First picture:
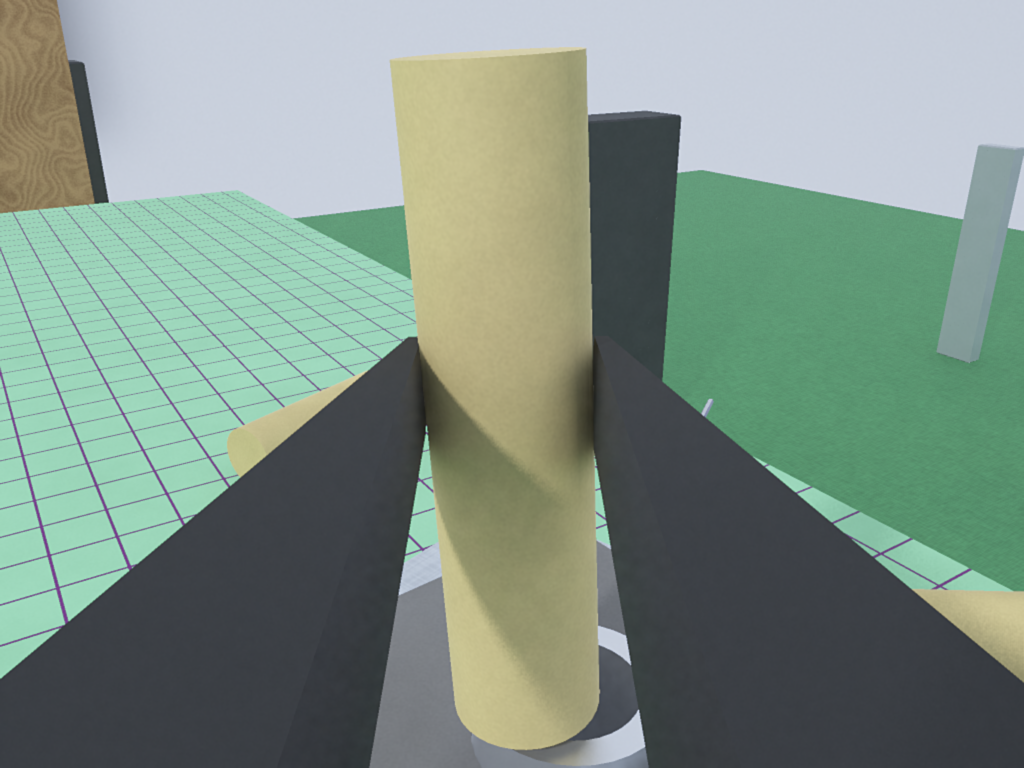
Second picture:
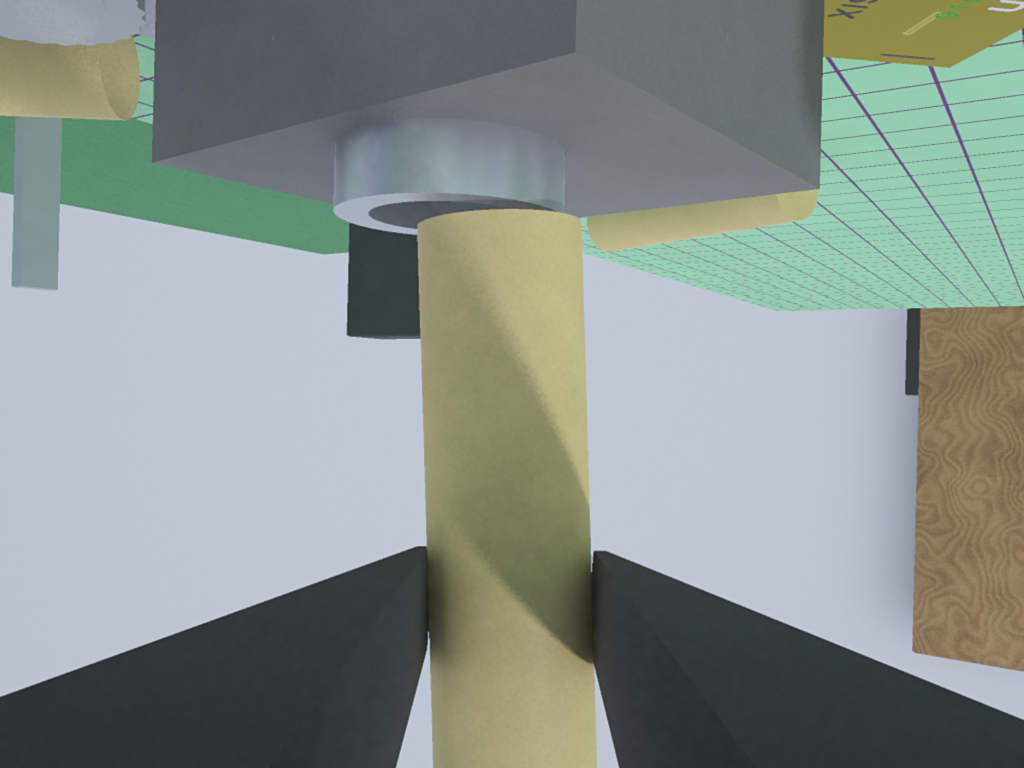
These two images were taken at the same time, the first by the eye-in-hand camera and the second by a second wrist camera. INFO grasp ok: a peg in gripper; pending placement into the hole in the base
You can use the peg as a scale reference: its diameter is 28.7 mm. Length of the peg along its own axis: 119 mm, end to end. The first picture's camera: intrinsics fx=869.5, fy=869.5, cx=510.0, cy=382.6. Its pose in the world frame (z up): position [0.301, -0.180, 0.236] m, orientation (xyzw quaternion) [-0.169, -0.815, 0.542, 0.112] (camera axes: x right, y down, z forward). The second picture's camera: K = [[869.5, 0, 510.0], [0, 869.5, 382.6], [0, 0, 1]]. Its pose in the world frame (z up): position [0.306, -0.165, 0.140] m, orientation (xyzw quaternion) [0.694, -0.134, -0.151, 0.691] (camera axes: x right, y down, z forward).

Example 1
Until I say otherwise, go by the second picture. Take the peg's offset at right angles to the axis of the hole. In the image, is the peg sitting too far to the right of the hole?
Yes

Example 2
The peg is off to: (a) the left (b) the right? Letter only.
b

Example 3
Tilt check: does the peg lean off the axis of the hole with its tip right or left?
Left

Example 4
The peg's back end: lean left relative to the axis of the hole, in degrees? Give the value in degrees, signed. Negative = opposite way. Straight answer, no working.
-3

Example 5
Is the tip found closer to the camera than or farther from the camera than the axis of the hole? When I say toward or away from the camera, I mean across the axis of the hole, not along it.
Closer
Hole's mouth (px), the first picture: (570, 686)
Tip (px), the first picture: (526, 693)
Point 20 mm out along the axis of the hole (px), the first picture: (573, 605)
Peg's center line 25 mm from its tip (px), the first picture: (520, 589)
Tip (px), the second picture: (499, 225)
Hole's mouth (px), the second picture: (449, 217)
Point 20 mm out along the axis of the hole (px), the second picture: (447, 328)
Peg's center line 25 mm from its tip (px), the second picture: (503, 368)
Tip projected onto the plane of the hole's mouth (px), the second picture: (499, 214)
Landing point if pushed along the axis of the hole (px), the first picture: (526, 701)
